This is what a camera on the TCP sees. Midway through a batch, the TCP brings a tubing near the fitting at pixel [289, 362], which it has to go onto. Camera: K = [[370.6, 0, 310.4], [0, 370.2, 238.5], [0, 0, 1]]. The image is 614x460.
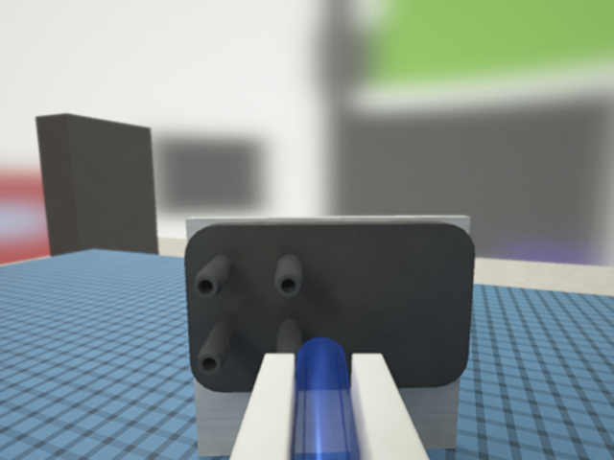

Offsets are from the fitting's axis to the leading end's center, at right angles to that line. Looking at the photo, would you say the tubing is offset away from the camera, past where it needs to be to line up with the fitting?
No
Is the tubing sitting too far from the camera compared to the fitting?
No
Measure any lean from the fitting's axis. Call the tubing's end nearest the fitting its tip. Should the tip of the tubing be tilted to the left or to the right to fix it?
The tip should be tilted to the left.
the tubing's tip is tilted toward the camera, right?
yes
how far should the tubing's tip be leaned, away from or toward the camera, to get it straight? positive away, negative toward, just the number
+7°
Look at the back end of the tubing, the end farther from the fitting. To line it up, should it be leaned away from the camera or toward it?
Toward it
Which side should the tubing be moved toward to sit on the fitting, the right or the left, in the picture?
left
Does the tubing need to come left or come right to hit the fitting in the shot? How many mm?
Left, 8.4 mm
